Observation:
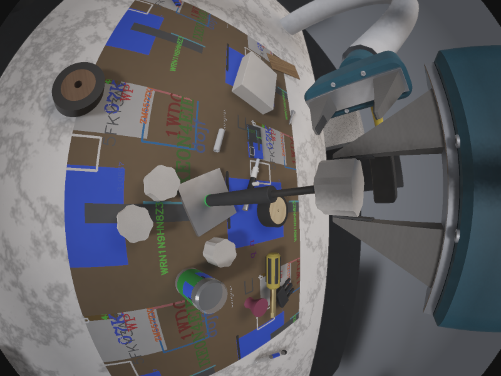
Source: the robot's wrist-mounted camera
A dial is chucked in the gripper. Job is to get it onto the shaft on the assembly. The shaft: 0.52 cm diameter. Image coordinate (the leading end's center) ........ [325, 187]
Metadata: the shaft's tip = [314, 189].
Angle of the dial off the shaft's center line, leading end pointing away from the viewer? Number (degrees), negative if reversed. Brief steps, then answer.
If it were straight, the dial would be seen about 67° from end-on
It's seen about 67° from end-on
Its back end leans 67 - 67 = 0°
Answer: 0

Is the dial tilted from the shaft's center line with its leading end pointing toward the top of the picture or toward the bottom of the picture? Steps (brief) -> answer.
Leading end at [325, 187]
20 mm back along its center line: [358, 187]
If it were straight, that would be at [358, 183]
The difference has a component of 4.2 px toward the bottom of the picture
At about 1.91 px/mm, that's 4.2 / 1.91 = 2.2 mm
Its back end leans asin(2.2 / 20) = 6° that way, so its leading end points toward the top of the picture
Answer: up

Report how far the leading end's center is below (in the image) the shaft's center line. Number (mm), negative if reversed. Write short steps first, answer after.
Leading end at [325, 187], shaft at [314, 189]
Gap along the axis ≈ 8.8 mm
Pushed straight on, it lands at [311, 188]
Its miss has a component of 1.0 px toward the top of the picture
Scale that way ≈ 1.66 px/mm
Offset = 1.0 / 1.66 = 0.6 mm
Answer: -0.6

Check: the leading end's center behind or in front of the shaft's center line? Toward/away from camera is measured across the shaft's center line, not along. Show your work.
Leading end at [325, 187], shaft at [314, 189]
Gap along the axis ≈ 8.8 mm
Pushed straight on, it lands at [311, 188]
Its miss has a component of 2.6 px toward the viewer
Scale that way ≈ 0.72 px/mm
Offset = 2.6 / 0.72 = 3.6 mm
Answer: in front
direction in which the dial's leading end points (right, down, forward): [-0.69, 0.00, 0.72]
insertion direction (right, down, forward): [-0.69, 0.10, 0.71]
